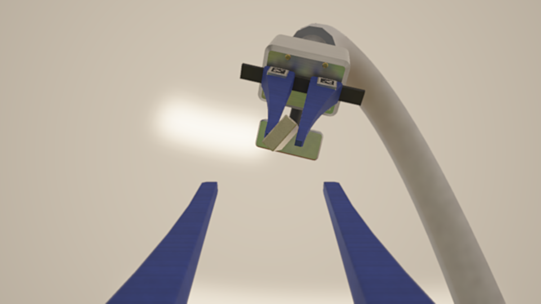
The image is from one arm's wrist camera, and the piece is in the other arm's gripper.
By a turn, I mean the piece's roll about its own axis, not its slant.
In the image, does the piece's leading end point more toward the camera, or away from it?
Toward
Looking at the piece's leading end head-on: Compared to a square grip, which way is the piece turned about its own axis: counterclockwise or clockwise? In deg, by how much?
29° clockwise
